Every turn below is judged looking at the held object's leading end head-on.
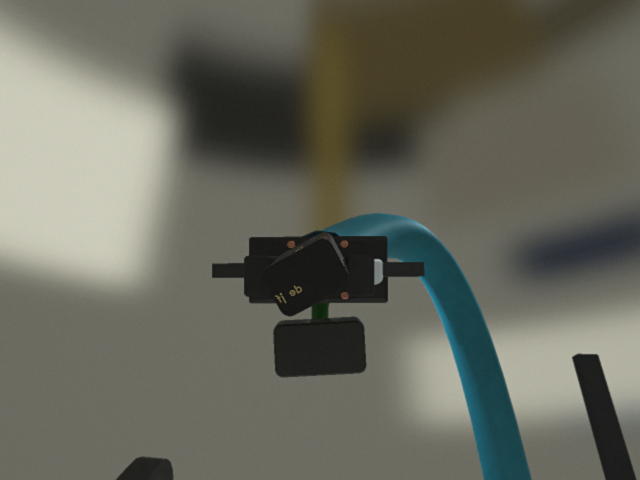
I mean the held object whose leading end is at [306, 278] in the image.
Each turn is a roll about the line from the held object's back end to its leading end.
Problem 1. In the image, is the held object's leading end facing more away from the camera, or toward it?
toward
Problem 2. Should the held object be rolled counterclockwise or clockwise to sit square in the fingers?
clockwise
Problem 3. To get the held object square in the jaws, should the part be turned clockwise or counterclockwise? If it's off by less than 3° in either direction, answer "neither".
clockwise
